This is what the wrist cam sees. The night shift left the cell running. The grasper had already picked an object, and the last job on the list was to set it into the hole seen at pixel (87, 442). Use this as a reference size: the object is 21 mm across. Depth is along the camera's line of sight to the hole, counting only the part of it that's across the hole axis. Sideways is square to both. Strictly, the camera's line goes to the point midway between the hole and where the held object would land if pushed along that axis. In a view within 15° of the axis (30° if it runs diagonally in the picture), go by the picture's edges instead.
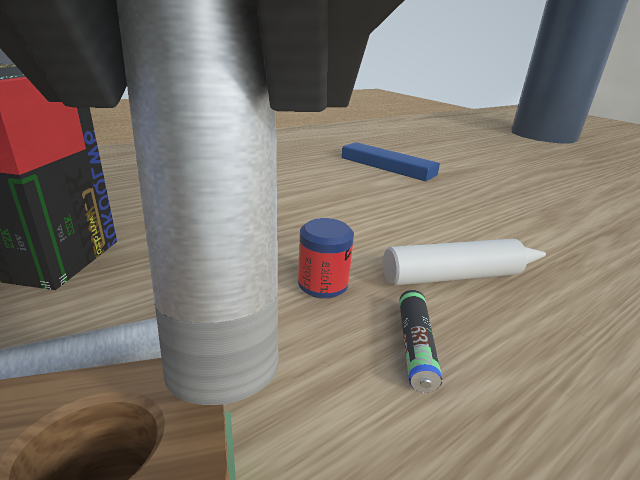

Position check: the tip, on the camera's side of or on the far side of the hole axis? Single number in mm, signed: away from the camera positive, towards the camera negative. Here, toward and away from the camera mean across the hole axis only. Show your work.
Tip at x=223, y=366, hole at x=87, y=442
Gap along the axis ≈ 6.4 mm
Pushed straight in, it lands at x=225, y=394
Its miss has a component of 6.9 px away from the camera
Scale that way ≈ 3.79 px/mm
Offset = 6.9 / 3.79 = 1.8 mm
Answer: 1.8

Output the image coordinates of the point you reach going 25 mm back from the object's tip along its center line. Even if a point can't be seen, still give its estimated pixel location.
x=215, y=243

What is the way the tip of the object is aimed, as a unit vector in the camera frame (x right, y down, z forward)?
[-0.03, 0.94, 0.33]

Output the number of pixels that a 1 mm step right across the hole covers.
7.1

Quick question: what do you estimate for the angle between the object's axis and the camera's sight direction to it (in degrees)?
53

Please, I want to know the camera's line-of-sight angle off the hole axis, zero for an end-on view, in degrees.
49
